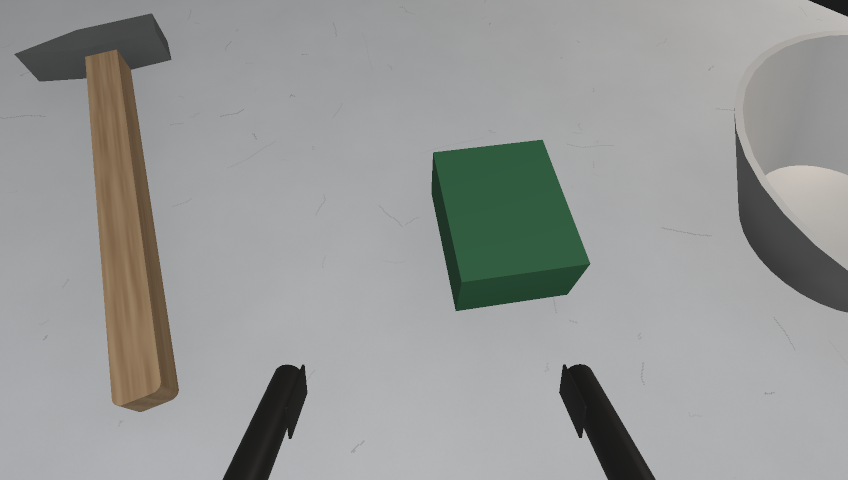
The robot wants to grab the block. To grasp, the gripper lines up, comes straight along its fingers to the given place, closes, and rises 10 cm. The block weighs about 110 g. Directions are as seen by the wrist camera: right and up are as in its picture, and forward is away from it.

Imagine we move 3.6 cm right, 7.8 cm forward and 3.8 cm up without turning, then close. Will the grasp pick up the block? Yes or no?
Yes

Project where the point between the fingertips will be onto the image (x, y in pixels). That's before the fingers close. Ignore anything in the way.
(512, 237)

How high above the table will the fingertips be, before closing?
2.7 cm

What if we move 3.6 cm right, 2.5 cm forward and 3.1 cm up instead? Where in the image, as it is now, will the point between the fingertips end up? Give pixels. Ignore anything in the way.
(546, 257)

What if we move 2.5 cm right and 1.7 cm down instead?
(527, 441)

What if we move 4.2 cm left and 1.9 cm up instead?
(275, 305)

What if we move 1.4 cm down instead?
(433, 433)

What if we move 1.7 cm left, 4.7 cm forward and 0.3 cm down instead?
(385, 346)

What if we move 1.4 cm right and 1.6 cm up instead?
(488, 316)

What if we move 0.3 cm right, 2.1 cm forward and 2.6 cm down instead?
(443, 441)
